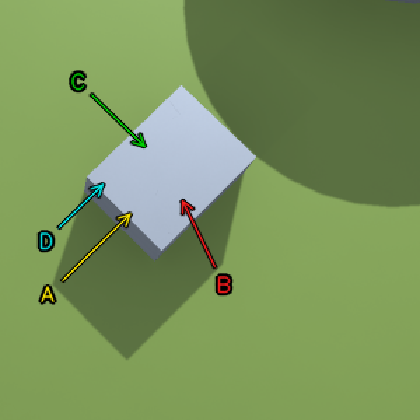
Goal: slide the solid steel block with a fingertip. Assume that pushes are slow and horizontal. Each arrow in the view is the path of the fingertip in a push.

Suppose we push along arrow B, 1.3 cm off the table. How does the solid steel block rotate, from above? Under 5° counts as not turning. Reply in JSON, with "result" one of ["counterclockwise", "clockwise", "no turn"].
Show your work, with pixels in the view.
The push goes from (215, 267) to (182, 201).
In the view, it goes mostly up.
The center of mass is at (167, 174).
The push's line passes through the center of mass.
Pushing up, through the center of mass, slides it with almost no turn.
Answer: {"result": "no turn"}
